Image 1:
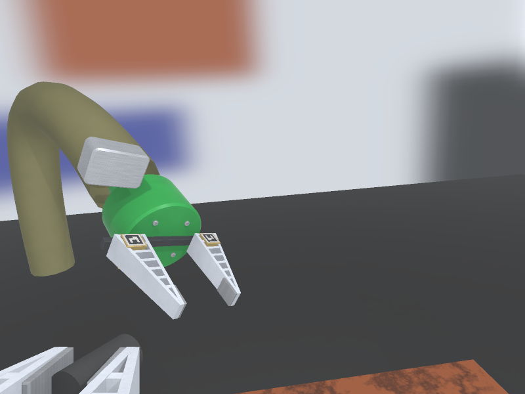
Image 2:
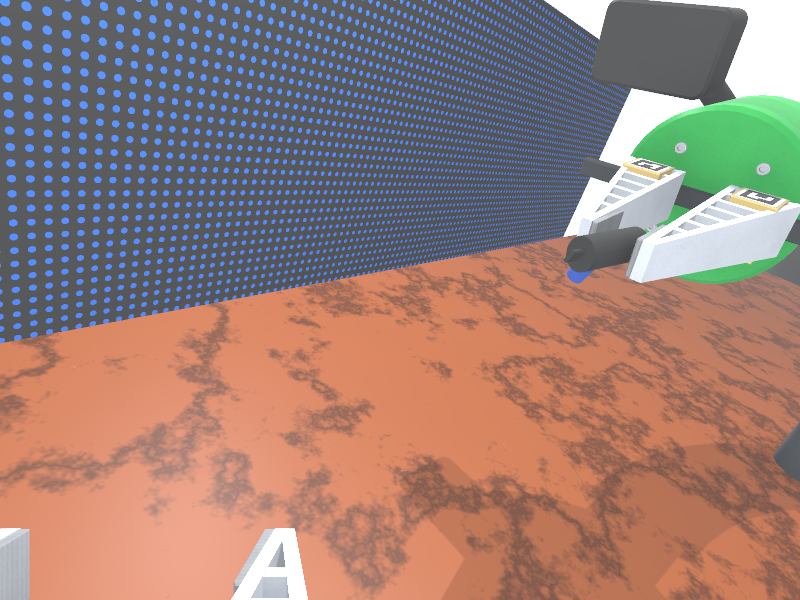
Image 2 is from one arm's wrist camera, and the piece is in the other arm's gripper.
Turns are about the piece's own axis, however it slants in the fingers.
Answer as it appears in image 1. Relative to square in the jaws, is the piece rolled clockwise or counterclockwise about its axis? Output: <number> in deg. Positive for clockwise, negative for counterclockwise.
-28
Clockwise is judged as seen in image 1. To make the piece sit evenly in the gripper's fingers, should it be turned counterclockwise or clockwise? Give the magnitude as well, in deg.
clockwise, 28°
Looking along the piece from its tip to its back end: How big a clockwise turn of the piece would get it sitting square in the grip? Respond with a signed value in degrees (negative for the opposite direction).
-28
